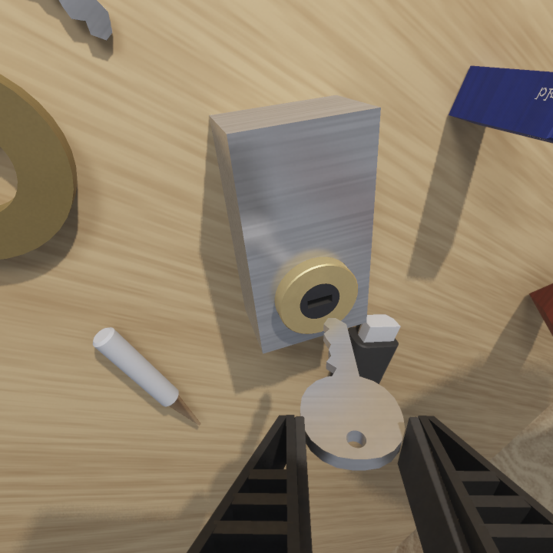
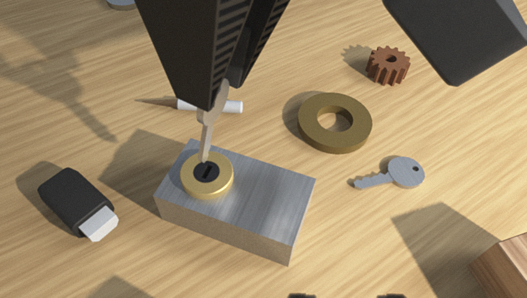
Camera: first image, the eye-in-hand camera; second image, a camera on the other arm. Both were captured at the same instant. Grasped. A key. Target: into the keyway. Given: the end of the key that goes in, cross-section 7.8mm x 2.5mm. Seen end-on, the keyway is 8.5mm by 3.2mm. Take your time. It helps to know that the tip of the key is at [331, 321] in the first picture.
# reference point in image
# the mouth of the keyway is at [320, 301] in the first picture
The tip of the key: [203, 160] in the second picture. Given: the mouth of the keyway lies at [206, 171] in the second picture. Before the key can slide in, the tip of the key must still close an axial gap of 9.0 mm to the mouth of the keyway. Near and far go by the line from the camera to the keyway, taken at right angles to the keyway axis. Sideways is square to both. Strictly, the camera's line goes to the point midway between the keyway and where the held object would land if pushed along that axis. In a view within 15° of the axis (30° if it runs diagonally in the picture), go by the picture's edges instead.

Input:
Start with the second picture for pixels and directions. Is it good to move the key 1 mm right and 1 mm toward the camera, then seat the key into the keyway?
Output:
No. Swing the key's back end 15° left and 12° toward the camera, pivoting on its tip. Roll it 5° counterclockwise, as seen from its back end. Then make that move, and slide it straight in.
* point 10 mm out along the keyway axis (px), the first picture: [333, 320]
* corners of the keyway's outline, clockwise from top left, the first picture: [307, 301], [332, 294], [332, 302], [307, 308]
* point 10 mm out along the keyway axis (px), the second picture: [204, 160]
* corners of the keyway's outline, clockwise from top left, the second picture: [207, 164], [212, 166], [205, 179], [200, 177]
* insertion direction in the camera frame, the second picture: [-0.03, 0.61, 0.79]
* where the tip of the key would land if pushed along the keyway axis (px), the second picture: [204, 170]
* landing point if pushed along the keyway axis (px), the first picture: [319, 304]
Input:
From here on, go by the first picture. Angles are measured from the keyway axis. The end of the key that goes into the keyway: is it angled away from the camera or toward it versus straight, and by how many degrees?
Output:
Away from the camera, 13°
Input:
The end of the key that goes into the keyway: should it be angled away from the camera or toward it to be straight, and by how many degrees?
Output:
Toward the camera, 13°
